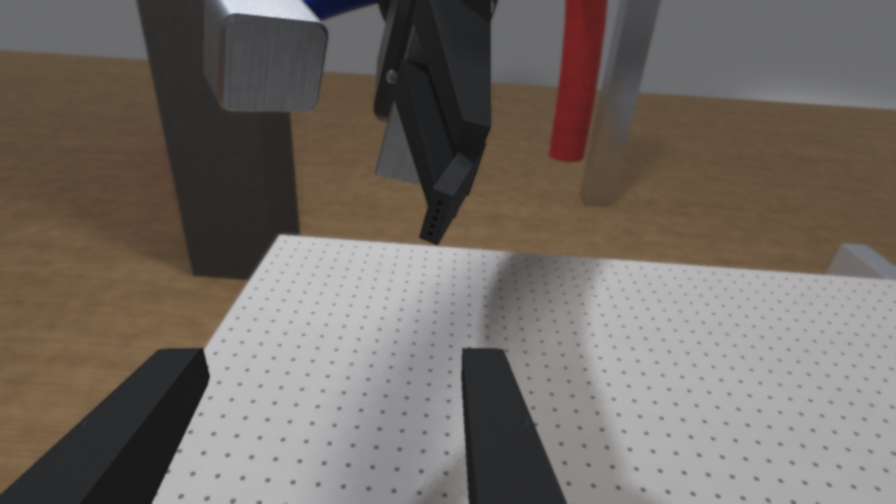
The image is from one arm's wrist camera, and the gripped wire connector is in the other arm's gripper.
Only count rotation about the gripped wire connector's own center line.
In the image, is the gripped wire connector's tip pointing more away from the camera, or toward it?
toward

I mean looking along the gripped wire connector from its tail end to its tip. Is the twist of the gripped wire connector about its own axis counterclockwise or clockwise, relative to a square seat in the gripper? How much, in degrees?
clockwise, 3°
